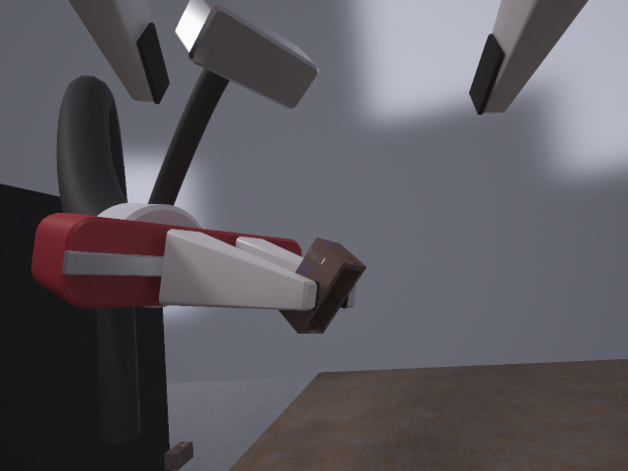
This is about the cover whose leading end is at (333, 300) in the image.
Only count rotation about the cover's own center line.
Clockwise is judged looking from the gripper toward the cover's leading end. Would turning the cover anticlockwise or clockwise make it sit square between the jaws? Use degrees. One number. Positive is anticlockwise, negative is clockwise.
-6

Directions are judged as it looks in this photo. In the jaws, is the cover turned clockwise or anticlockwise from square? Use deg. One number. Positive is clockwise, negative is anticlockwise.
6

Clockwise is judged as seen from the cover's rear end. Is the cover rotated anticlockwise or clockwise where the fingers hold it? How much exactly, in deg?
anticlockwise, 6 degrees

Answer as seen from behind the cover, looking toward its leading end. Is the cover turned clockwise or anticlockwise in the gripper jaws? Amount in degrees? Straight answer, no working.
anticlockwise, 6 degrees
